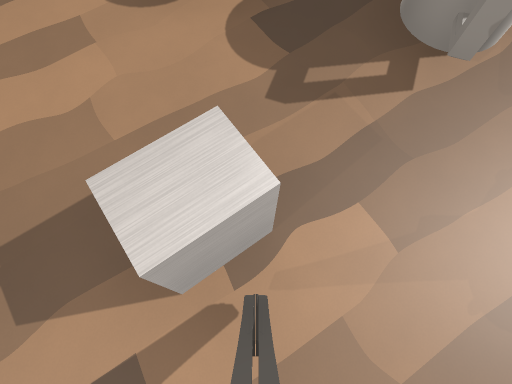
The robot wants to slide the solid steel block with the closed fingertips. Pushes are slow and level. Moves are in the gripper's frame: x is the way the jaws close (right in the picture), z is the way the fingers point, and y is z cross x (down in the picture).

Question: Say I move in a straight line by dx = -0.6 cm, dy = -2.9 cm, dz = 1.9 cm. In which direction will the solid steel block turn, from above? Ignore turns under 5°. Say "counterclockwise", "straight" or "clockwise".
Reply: counterclockwise

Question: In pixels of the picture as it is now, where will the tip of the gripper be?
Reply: [243, 221]

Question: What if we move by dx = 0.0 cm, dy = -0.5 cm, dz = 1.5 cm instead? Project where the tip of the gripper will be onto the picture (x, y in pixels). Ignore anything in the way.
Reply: [256, 273]

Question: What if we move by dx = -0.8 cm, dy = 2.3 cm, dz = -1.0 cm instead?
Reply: [235, 366]

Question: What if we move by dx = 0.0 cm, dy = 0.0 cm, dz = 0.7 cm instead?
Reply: [255, 292]

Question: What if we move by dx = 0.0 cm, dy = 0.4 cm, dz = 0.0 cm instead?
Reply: [255, 308]

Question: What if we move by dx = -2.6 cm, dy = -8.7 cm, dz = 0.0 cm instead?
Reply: [188, 83]
